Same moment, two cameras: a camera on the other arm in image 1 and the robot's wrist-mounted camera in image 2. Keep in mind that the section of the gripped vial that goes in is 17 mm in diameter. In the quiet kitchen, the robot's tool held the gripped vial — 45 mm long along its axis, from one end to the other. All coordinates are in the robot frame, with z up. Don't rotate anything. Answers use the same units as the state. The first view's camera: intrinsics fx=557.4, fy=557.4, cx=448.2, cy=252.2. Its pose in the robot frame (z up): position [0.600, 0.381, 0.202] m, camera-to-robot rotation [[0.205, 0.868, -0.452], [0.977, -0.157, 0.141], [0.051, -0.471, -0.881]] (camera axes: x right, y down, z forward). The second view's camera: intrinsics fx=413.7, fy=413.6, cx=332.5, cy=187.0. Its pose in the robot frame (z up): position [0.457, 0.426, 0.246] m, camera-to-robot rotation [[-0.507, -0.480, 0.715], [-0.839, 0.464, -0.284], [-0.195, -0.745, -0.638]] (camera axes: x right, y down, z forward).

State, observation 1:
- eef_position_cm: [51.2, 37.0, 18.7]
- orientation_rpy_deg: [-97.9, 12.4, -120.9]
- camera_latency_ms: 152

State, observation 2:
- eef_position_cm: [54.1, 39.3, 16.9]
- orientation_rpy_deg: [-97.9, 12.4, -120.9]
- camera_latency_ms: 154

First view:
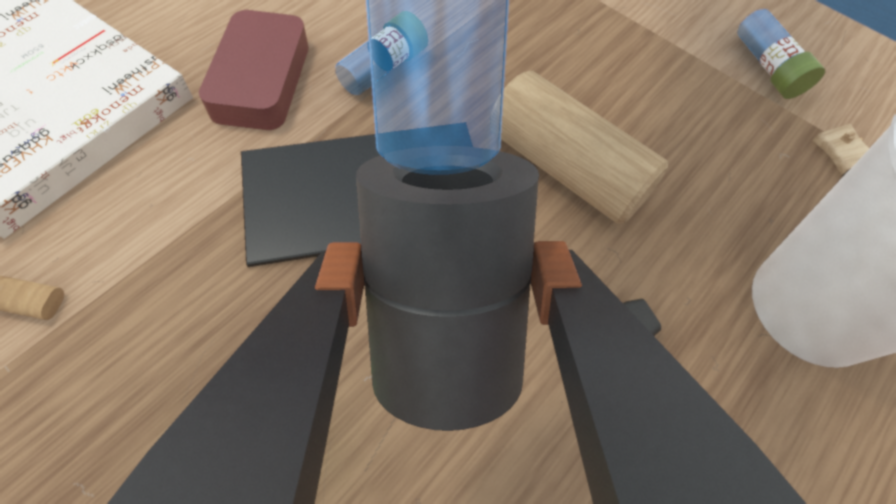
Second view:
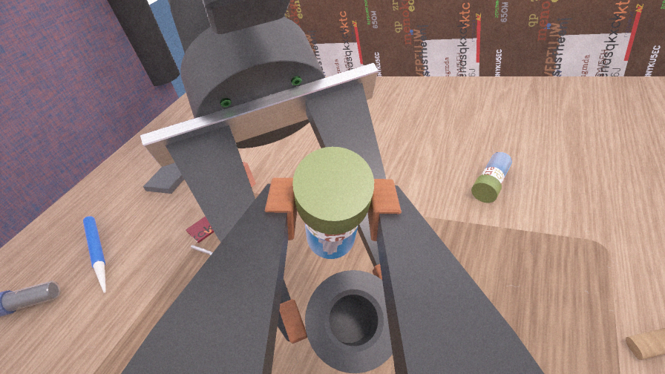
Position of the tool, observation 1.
[51.2, 37.0, 18.7]
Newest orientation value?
[-97.9, 12.4, -120.9]
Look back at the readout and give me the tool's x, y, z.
[54.1, 39.3, 16.9]
